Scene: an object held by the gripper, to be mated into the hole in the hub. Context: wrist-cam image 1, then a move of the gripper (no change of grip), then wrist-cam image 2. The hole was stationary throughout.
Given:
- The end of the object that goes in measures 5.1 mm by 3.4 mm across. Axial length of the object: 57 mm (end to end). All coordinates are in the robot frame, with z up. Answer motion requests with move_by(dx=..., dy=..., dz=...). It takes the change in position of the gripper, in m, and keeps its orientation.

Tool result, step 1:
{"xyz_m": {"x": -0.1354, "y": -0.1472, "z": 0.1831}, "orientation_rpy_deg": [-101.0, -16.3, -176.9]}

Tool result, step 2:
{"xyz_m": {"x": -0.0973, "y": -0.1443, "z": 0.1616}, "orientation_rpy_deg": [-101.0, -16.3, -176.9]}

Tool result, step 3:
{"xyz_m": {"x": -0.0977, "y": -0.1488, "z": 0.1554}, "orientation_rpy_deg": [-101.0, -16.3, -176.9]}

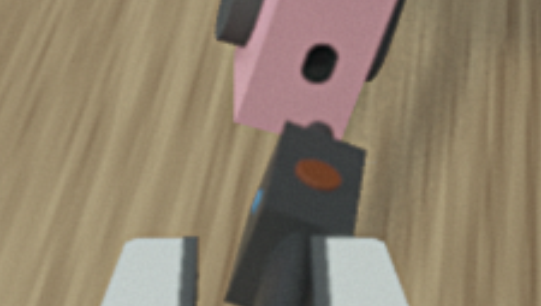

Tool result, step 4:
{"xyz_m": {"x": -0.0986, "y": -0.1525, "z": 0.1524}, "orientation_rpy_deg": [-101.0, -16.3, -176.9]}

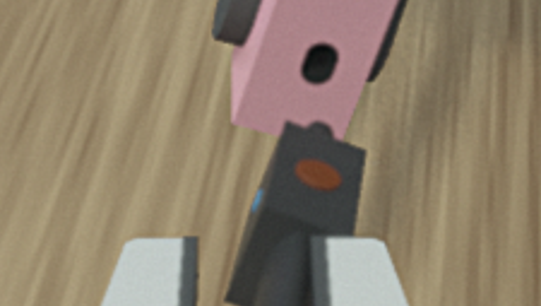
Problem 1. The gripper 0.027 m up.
move_by(dx=0.0000, dy=0.0000, dz=0.0270)
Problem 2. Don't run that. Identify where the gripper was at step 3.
{"x": -0.0977, "y": -0.1488, "z": 0.1554}
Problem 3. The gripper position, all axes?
{"x": -0.0986, "y": -0.1525, "z": 0.1524}
